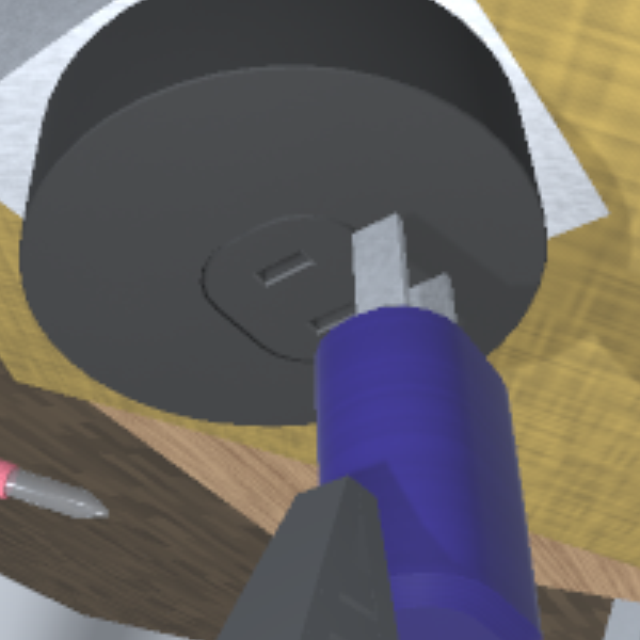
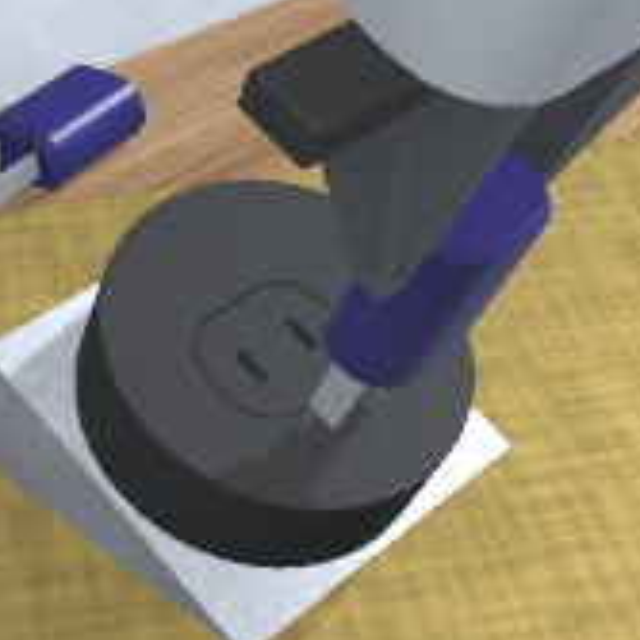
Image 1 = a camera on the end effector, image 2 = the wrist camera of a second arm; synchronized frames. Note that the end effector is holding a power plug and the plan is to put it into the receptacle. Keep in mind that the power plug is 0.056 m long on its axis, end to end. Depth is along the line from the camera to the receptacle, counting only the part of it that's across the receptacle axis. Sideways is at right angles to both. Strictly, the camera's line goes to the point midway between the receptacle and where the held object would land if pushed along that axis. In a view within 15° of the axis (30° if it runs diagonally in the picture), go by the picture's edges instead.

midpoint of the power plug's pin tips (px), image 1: x=402, y=255
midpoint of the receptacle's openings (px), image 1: x=309, y=294
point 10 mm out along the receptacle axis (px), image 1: x=312, y=350
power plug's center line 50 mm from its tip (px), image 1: x=434, y=601
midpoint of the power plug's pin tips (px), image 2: x=347, y=398
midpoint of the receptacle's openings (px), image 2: x=276, y=348
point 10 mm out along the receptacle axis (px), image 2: x=293, y=317
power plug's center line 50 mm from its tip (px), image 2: x=467, y=218
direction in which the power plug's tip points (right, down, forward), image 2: [-0.29, 0.55, 0.78]
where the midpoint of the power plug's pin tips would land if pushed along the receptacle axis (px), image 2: x=342, y=406
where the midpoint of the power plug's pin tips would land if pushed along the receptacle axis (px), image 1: x=401, y=240

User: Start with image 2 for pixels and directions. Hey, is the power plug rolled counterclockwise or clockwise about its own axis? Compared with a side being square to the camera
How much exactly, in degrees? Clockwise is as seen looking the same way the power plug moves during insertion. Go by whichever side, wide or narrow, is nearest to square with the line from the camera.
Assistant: clockwise, 17 degrees

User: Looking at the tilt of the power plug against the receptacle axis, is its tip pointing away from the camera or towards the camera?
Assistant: towards

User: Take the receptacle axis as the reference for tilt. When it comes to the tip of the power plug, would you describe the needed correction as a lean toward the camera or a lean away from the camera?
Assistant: Away

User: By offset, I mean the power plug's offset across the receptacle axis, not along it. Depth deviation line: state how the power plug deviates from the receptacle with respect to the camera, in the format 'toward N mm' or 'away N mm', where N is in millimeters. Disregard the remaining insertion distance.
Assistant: toward 3.6 mm

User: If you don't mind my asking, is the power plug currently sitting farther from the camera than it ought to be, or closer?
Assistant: closer
